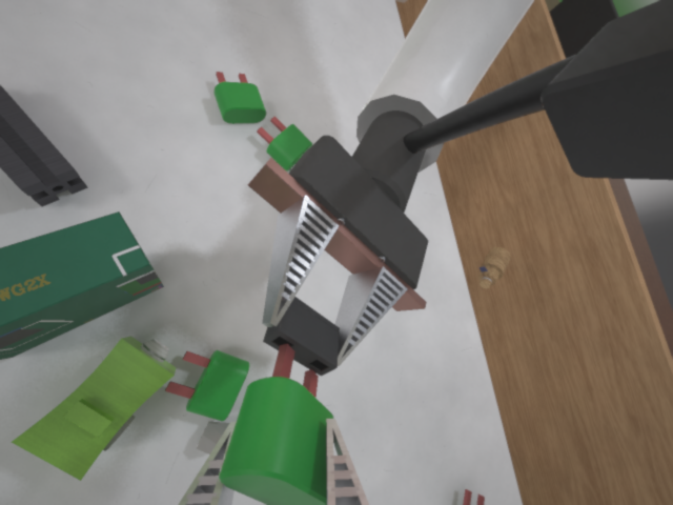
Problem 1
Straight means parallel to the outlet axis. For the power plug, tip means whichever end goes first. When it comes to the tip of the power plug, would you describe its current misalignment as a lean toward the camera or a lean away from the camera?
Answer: Toward

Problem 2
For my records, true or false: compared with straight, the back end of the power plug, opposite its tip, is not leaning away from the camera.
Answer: False

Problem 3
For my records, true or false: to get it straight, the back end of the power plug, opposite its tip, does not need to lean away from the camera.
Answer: True

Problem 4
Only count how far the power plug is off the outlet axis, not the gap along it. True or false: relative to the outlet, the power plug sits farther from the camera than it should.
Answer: True

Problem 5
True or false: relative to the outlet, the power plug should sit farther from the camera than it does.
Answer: False

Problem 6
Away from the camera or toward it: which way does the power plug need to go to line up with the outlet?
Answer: toward

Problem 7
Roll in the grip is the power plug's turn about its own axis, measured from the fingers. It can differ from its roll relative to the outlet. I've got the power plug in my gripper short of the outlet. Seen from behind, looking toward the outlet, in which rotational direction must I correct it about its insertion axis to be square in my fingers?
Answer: Clockwise

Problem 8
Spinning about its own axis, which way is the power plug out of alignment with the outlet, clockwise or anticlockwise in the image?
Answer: It's out clockwise.

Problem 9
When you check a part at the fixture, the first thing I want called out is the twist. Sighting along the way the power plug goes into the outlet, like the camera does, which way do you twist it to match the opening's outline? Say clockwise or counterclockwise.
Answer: counterclockwise
